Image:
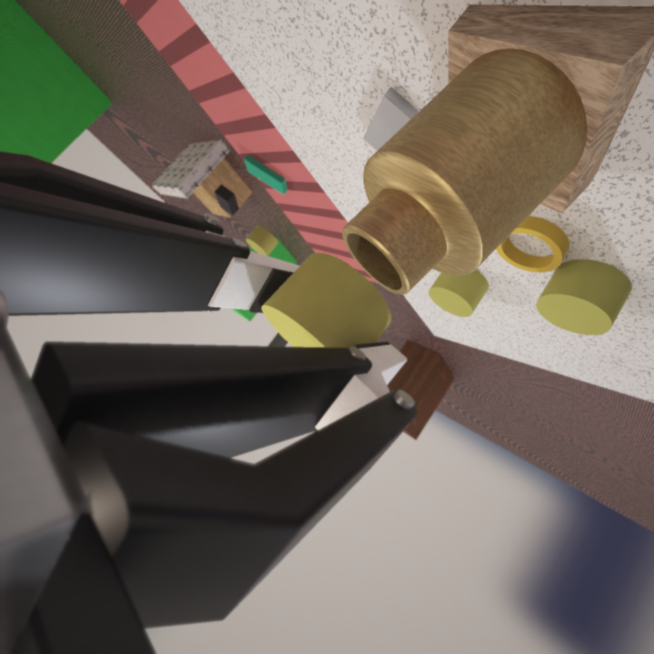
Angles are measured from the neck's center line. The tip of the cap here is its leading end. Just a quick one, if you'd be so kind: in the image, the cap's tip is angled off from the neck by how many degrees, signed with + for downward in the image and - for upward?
-4.3°

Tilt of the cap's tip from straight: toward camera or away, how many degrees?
Away, 10.5°

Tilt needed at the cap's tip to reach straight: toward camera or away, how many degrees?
Toward, 10.5°

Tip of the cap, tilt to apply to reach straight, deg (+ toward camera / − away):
10.5°

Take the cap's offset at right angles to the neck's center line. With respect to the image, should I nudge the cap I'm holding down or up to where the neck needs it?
up
